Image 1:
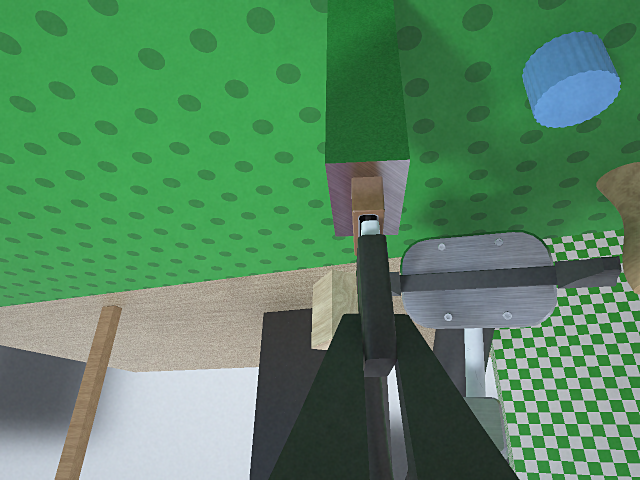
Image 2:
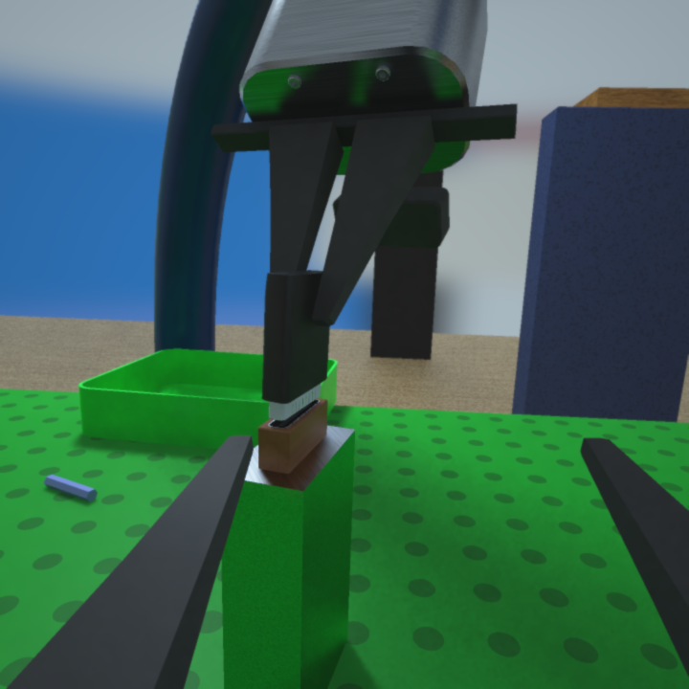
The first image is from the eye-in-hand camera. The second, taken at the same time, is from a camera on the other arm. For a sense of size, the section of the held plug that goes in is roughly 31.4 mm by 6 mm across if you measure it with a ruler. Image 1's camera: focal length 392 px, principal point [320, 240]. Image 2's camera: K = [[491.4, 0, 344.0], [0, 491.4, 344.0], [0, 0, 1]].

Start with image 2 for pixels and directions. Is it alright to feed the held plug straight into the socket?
No. Turn the held plug 2 degrees counterclockwise, as seen from its rear end. Then slide it straight in.
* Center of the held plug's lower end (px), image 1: [368, 240]
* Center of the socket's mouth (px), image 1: [368, 235]
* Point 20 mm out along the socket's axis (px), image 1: [370, 285]
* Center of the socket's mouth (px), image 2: [295, 412]
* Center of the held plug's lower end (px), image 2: [296, 406]
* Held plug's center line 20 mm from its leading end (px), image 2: [298, 350]
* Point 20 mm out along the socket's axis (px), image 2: [296, 356]
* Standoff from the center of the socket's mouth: 2.1 mm
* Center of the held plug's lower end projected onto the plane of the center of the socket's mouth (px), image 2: [296, 412]
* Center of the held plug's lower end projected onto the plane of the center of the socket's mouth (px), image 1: [368, 235]
